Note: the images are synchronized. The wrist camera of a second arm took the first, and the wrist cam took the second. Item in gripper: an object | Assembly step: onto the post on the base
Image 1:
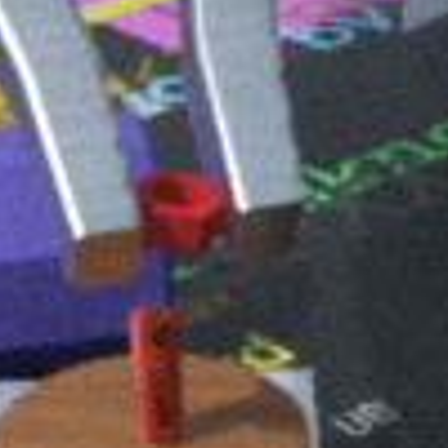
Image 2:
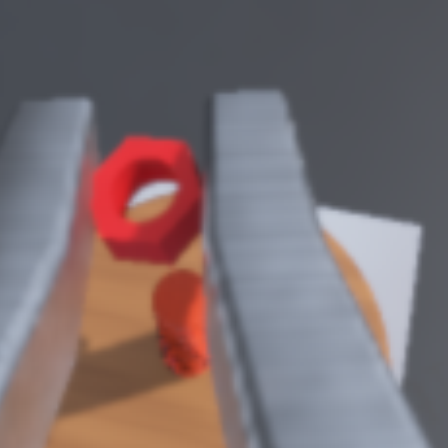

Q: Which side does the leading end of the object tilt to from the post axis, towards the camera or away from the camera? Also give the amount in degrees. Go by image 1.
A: 3 degrees away
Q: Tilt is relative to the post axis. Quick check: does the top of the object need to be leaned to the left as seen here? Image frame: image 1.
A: Yes.
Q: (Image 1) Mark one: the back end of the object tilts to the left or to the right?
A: right
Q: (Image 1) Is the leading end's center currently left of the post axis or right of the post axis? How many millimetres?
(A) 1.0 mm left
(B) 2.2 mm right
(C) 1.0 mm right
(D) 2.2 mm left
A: B
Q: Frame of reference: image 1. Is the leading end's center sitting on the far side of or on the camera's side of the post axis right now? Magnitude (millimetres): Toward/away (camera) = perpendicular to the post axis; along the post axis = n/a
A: 3.4 mm to the camera's side
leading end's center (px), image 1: (170, 234)
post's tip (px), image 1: (155, 315)
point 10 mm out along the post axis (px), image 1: (150, 238)
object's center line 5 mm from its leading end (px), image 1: (178, 194)
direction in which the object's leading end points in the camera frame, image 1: [-0.11, 0.76, 0.65]
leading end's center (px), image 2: (158, 214)
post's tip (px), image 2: (181, 298)
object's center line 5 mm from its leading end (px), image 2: (143, 189)
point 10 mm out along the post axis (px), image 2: (175, 262)
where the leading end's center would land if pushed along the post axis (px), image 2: (166, 260)
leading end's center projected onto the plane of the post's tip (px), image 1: (174, 328)
